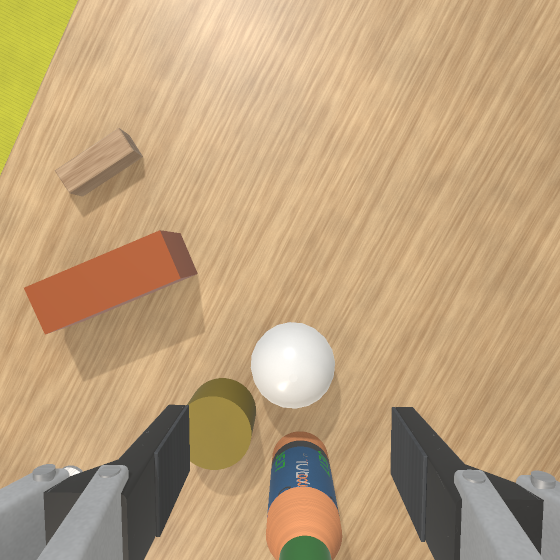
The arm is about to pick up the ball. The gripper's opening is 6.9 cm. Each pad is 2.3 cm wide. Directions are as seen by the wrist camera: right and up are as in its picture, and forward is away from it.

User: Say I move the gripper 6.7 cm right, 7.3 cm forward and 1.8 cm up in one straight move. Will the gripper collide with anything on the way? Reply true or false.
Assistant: false

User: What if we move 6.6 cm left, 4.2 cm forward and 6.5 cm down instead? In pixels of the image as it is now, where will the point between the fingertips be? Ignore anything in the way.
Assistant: (141, 545)

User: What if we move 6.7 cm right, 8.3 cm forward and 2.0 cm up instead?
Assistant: (407, 342)
